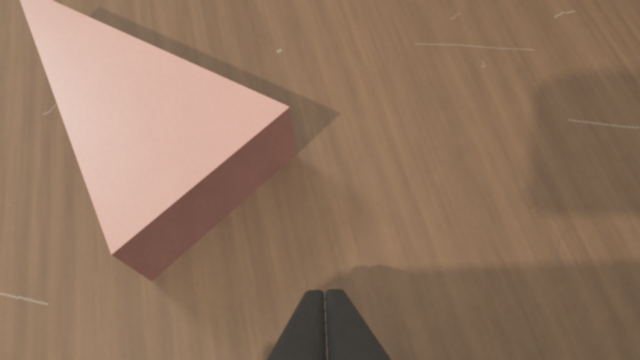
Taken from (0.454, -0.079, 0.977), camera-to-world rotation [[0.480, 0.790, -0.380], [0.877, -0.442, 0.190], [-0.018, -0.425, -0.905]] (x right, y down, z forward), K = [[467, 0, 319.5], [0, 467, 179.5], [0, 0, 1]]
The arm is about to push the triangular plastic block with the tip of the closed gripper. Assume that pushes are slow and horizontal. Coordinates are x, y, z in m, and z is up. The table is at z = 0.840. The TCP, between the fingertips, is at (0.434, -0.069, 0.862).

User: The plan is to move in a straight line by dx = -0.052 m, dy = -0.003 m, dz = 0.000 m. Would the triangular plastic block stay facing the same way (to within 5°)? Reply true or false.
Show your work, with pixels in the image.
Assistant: The push goes from (324, 297) to (225, 141).
In the image, it goes mostly up.
The center of mass is at (149, 127). Projected to the push's height, it's at (141, 114).
The push's line passes right of the center of mass.
Pushing up, right of the center of mass, turns it counterclockwise.
Answer: false

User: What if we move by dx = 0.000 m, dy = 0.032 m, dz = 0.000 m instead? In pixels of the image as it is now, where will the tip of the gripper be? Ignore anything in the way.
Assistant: (432, 237)

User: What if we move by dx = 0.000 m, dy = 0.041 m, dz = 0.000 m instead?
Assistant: (463, 219)
